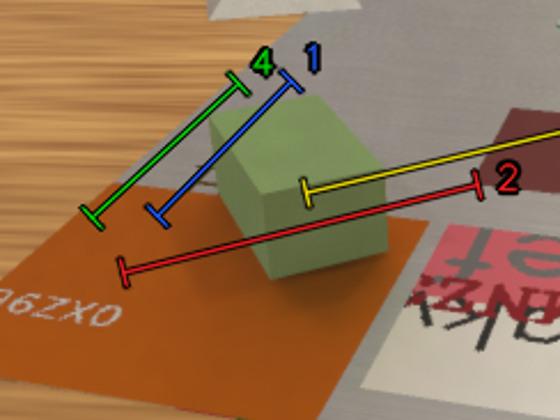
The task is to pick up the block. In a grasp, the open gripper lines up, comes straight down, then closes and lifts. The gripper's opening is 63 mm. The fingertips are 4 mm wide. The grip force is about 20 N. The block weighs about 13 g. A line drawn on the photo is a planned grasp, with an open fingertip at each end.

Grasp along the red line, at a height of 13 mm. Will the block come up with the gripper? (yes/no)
no
